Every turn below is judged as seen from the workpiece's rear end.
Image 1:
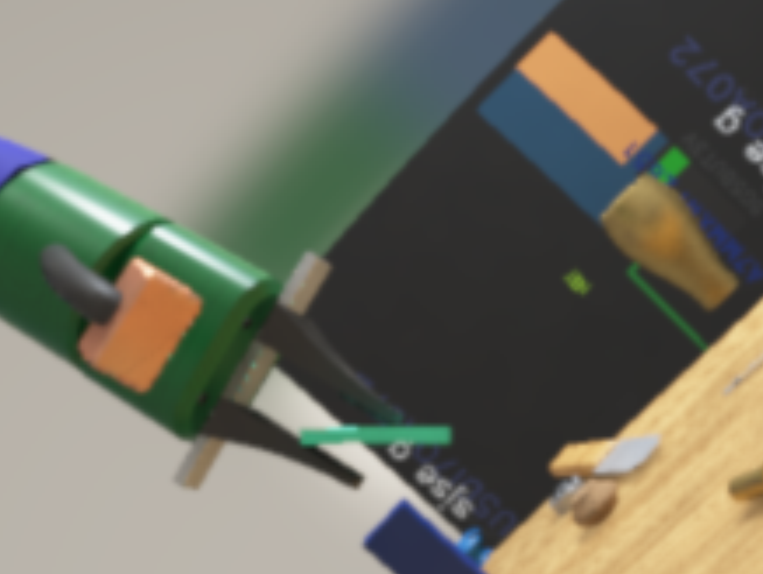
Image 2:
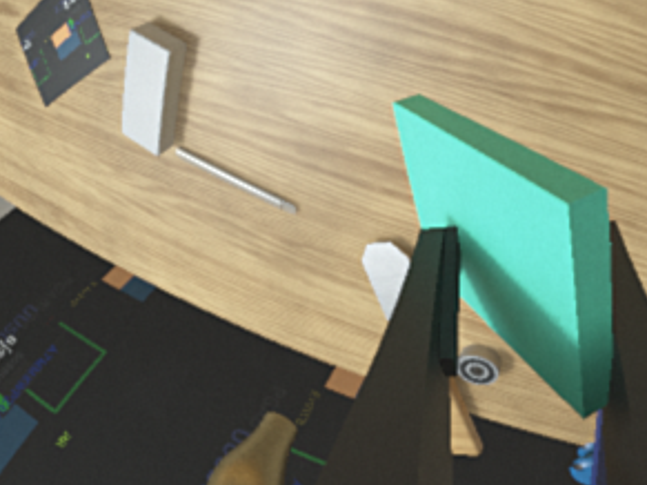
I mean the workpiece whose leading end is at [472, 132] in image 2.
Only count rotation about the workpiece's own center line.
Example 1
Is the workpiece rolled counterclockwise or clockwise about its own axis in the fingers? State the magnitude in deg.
32 degrees clockwise
